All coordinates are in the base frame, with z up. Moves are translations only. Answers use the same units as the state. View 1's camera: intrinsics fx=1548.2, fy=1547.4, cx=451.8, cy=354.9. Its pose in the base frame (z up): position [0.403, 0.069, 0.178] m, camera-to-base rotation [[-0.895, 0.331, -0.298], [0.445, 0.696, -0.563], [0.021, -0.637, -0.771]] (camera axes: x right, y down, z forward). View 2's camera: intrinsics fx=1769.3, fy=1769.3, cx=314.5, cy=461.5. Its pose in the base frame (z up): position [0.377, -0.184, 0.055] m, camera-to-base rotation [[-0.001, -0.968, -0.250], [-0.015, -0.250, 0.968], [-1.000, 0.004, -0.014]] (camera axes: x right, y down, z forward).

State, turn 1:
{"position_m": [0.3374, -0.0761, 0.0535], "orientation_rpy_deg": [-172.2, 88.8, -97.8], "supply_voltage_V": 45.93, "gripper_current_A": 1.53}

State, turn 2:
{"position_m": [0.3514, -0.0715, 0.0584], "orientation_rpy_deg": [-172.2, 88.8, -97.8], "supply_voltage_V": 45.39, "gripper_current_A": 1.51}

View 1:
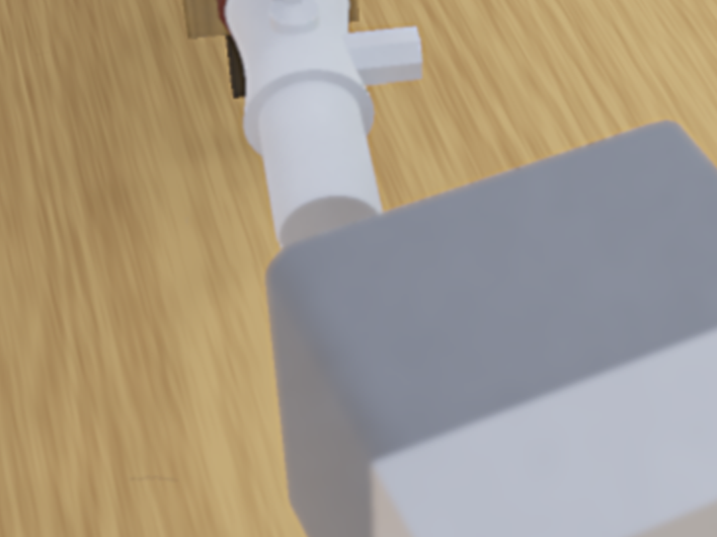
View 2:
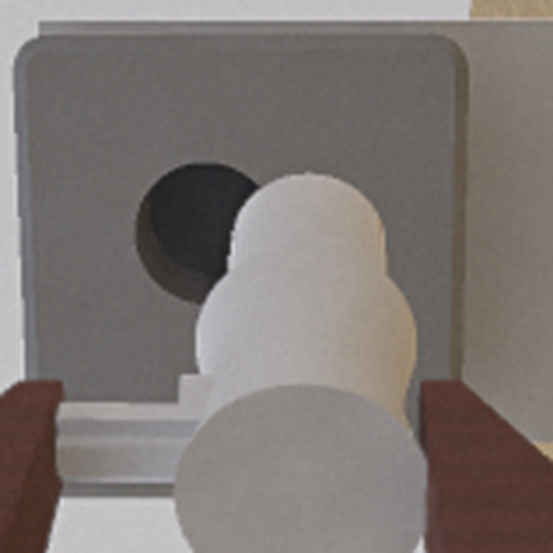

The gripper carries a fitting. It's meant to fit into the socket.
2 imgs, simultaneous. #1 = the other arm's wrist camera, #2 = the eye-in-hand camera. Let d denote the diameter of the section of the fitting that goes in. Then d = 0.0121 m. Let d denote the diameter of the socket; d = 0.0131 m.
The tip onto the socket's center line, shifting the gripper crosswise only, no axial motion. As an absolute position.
[0.3493, -0.0715, 0.0676]
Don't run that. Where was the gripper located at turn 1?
[0.3374, -0.0761, 0.0535]
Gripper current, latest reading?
1.51 A
